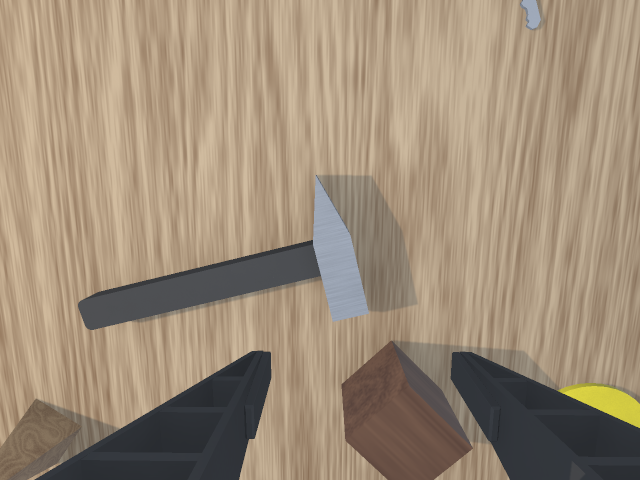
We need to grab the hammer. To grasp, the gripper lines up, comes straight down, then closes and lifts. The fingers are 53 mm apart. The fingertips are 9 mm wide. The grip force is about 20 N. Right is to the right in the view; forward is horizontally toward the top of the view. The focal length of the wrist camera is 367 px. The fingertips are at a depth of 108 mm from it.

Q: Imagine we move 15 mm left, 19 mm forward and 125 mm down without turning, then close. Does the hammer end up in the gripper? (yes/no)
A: yes

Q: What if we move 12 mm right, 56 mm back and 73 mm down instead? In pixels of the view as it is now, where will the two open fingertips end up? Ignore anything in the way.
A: [318, 392] and [421, 393]

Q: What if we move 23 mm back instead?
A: [273, 433] and [446, 434]

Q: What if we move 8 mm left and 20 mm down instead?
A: [256, 335] and [407, 335]
